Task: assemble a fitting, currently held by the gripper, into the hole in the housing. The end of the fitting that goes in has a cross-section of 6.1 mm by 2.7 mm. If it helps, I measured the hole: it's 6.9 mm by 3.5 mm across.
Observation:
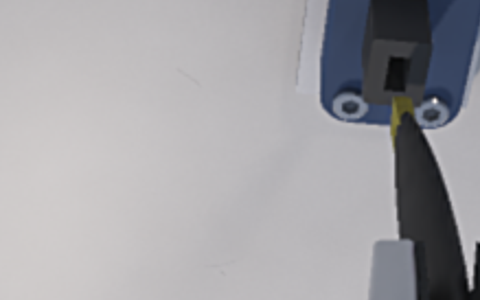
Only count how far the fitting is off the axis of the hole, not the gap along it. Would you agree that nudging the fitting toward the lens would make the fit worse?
No
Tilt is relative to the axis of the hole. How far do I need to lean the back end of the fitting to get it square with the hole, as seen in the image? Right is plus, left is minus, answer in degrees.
-3°
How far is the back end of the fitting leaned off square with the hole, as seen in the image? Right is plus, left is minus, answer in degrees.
3°
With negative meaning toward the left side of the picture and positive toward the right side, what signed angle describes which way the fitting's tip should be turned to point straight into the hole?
+3°
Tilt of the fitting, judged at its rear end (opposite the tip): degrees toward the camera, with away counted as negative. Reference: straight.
17°
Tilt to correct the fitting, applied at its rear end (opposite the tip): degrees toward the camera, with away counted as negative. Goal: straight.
-17°
